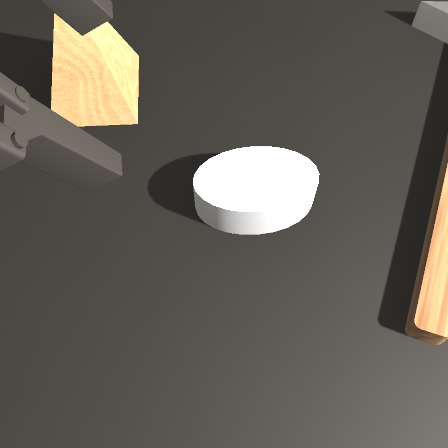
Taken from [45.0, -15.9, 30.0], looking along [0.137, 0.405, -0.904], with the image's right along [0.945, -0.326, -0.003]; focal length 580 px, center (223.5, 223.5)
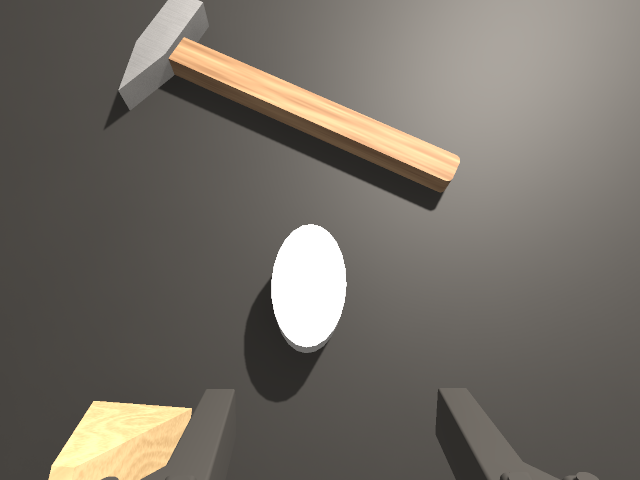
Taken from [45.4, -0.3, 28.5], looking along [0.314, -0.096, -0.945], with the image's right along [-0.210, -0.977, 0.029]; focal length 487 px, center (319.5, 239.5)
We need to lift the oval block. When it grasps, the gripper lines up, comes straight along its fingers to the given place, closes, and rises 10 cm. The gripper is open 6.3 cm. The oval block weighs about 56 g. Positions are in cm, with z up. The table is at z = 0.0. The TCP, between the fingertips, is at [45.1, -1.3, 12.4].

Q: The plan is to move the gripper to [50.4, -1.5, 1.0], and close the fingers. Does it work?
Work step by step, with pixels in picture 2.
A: Open fingertips: [251, 313] and [362, 313]
Their height above the table: 1.0 cm
Way in: clear.
The fingers overlap it by 2.7 cm from their tips.
Width at the pads: 3.9 cm
Once gripped, the pads press on it about 5° from head-on.
Weight: about 56 g
Center of mass: [308, 289]
The pads can hold that.
Answer: Yes.
